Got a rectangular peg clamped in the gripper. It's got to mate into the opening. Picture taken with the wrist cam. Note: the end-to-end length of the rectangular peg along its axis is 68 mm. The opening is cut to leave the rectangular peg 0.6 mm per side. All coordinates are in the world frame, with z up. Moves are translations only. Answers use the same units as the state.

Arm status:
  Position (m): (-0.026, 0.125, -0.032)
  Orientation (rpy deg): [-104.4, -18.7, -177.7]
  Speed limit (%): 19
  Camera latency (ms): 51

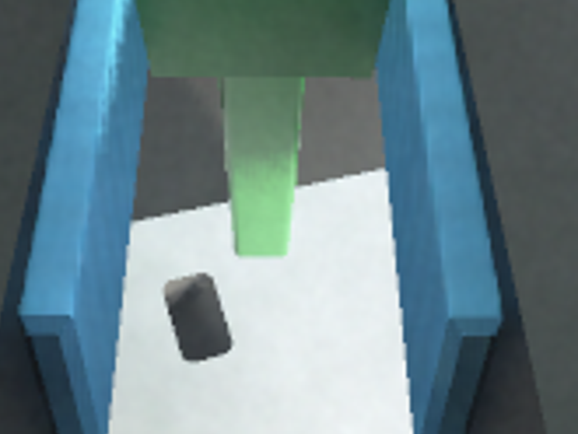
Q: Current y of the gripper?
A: 0.125
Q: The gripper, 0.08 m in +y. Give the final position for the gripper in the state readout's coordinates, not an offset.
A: (-0.026, 0.205, -0.032)
